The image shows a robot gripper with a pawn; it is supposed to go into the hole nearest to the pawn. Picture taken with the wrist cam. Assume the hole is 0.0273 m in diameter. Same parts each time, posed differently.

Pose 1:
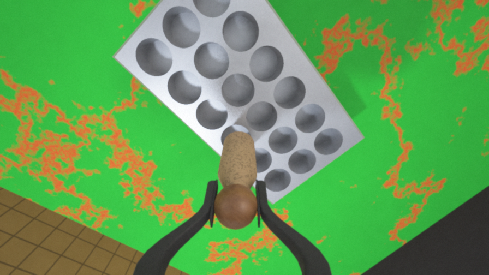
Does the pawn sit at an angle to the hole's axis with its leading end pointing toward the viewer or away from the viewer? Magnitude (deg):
toward, 4 degrees

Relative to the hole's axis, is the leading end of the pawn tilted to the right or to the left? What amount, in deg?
right, 3 degrees

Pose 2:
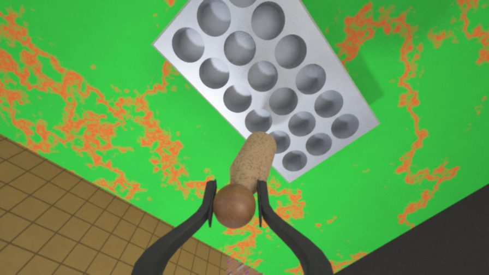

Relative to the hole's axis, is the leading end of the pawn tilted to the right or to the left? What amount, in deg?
right, 16 degrees

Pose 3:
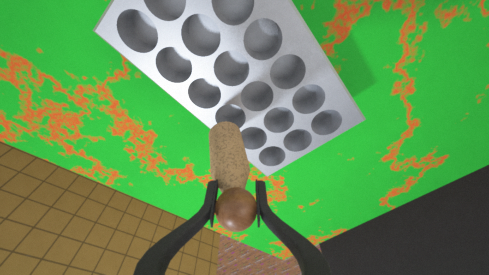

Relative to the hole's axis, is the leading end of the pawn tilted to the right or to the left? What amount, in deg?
left, 10 degrees

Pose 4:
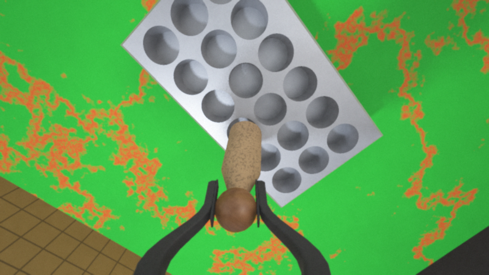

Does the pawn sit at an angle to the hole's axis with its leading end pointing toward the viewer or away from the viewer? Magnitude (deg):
toward, 20 degrees

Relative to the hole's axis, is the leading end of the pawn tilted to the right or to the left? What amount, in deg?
right, 5 degrees

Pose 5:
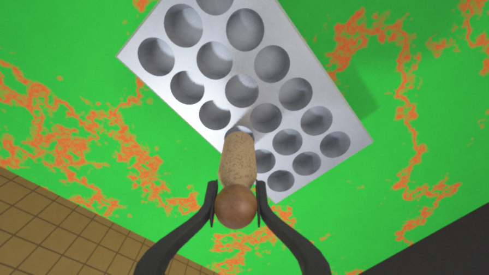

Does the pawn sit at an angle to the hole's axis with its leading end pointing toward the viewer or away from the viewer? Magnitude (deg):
0 degrees

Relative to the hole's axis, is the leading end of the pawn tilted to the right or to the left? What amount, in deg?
0 degrees

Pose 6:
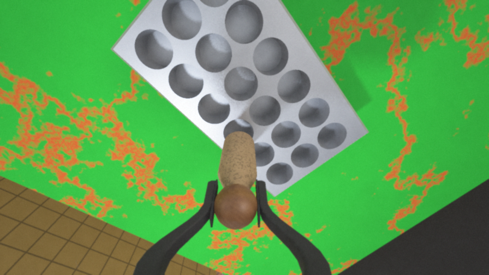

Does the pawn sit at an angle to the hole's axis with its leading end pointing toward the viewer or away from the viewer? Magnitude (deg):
0 degrees

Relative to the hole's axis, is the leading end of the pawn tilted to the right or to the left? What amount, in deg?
right, 3 degrees

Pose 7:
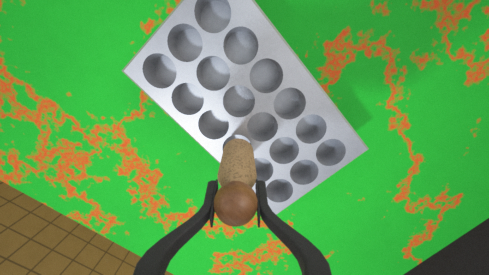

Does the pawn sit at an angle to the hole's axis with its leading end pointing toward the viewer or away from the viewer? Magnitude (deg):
away, 1 degree

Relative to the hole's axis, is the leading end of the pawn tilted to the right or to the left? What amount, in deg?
left, 1 degree

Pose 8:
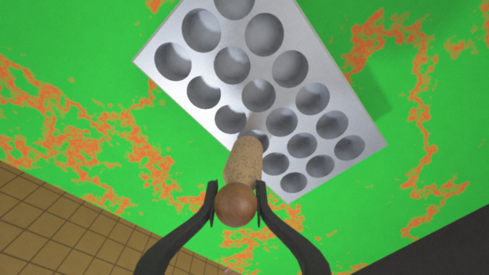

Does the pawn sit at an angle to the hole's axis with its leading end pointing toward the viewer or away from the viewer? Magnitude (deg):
away, 7 degrees

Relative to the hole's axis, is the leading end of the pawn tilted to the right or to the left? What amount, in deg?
right, 6 degrees
